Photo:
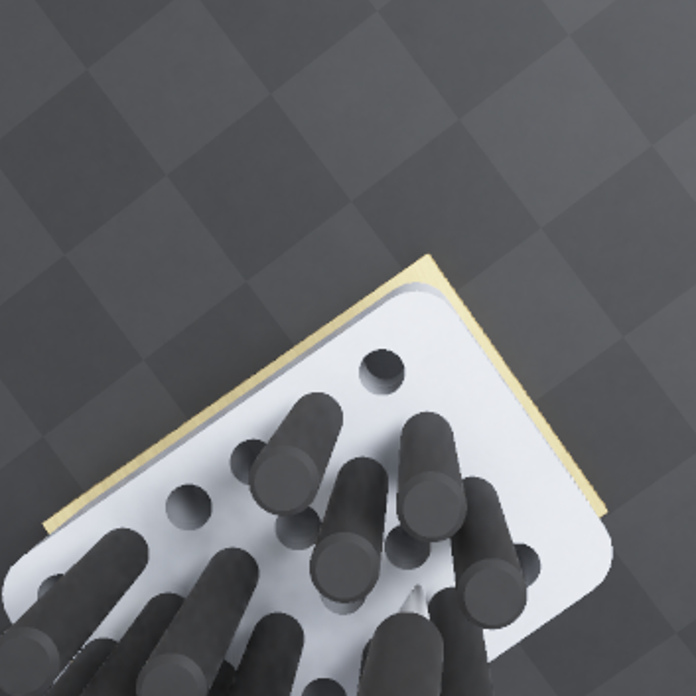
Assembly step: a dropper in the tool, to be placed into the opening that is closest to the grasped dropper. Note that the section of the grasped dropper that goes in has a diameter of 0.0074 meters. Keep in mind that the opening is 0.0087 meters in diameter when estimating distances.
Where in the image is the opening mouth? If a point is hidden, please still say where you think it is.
[407, 546]
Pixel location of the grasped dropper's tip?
[418, 589]
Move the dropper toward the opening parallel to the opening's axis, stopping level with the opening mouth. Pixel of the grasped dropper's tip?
[417, 532]
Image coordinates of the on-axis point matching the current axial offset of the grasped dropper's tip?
[406, 606]
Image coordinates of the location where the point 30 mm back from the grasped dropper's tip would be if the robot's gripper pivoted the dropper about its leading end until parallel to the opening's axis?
[419, 671]
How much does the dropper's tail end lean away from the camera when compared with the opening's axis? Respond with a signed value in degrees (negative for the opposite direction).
0
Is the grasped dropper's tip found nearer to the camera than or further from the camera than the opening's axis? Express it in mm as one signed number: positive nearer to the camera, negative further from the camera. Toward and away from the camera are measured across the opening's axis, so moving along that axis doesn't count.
2.6
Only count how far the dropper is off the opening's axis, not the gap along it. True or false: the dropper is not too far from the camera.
True
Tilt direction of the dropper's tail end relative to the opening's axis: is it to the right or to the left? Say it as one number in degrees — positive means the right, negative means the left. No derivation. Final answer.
-4
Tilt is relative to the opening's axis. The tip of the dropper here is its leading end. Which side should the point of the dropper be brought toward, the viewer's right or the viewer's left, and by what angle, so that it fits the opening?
The viewer's left, 4°
